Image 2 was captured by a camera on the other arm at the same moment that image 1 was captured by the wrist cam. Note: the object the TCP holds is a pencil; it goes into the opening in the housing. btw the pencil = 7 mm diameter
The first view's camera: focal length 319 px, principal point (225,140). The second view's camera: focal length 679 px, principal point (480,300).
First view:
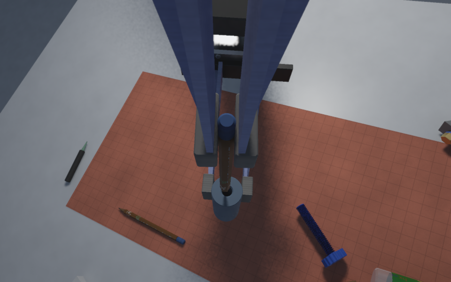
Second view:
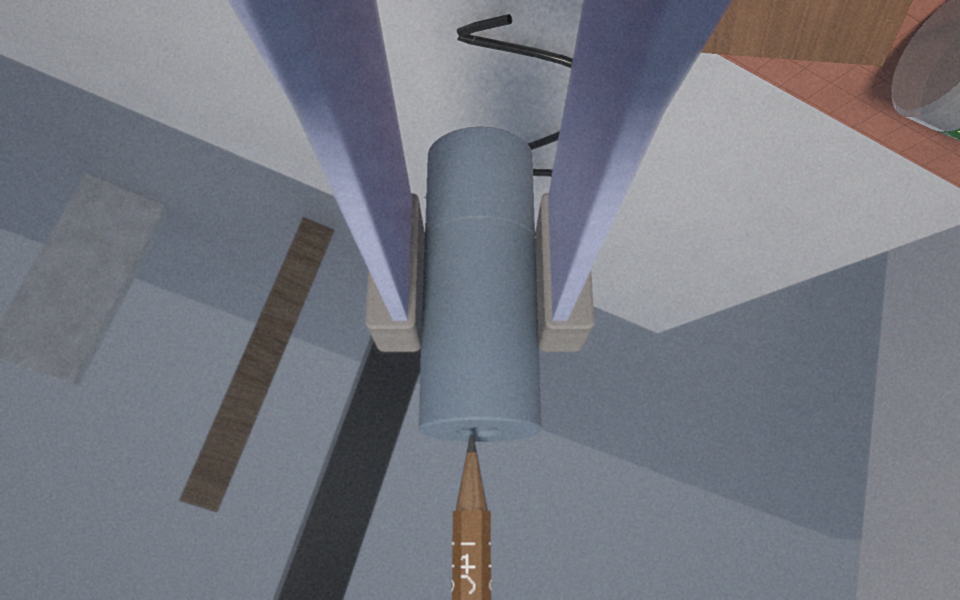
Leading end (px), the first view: (224,191)
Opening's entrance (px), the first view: (227,191)
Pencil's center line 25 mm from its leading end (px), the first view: (225,183)
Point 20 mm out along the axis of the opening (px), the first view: (227,183)
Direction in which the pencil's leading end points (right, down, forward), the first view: [-0.01, 0.36, 0.93]
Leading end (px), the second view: (471,434)
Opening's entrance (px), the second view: (479,431)
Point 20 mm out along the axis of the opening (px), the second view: (479,544)
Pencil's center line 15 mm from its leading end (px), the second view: (471,517)
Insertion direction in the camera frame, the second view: [0.00, -0.93, 0.37]
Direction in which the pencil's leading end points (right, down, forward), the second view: [0.00, -0.95, 0.32]
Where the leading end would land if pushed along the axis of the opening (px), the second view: (471,432)
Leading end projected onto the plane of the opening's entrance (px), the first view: (224,191)
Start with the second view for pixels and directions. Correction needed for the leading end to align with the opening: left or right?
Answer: Right
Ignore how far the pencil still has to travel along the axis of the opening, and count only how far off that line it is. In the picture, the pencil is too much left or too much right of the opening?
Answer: Too much left
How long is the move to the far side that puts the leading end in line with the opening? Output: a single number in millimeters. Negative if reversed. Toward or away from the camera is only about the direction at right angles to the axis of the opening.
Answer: -0.6
